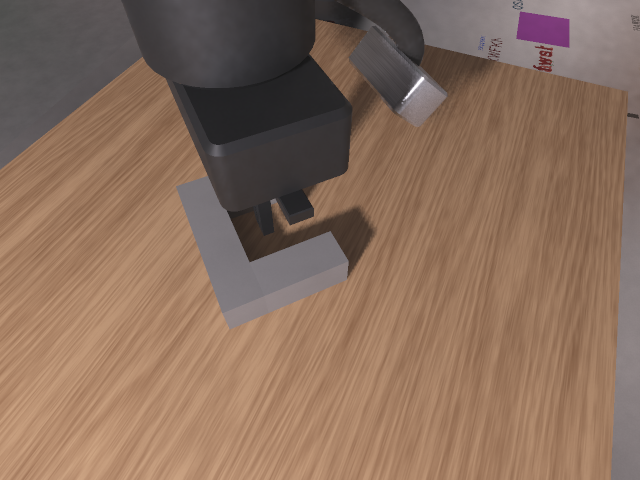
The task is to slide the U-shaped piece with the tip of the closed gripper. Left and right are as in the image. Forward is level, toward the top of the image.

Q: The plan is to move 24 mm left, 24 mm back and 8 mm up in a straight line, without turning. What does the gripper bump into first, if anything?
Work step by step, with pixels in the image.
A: Path of the gripper's tip: (265, 227) to (219, 251)
Height above the table: 13 mm to 21 mm
After 18 mm, a finger hits the U-shaped piece at (237, 238).
Answer: The U-shaped piece
